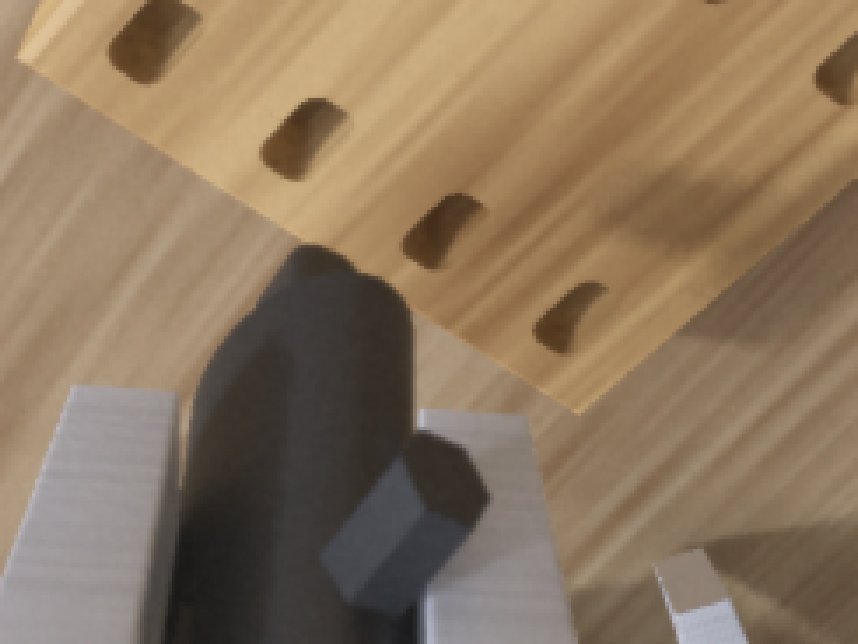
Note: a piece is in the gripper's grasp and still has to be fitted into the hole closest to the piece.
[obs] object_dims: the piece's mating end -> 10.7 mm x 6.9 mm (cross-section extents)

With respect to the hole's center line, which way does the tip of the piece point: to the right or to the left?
right
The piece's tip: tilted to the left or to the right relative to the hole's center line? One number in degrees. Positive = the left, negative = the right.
-2.1
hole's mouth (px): (307, 140)
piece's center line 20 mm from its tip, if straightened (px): (303, 479)
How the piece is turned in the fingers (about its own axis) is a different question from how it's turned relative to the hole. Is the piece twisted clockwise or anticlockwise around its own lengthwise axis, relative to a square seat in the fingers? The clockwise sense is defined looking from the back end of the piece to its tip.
clockwise
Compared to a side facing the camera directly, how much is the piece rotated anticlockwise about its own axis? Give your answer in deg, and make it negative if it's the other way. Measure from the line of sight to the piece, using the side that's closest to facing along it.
-26.0
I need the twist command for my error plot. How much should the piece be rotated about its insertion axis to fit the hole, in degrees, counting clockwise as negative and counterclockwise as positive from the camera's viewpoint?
-9.8°
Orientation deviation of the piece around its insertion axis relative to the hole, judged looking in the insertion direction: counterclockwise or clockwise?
counterclockwise
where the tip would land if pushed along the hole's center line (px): (307, 139)
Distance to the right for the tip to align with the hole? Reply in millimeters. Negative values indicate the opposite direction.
-0.1
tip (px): (305, 288)
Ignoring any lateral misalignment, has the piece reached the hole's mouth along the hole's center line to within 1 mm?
no
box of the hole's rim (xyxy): [259, 97, 355, 181]
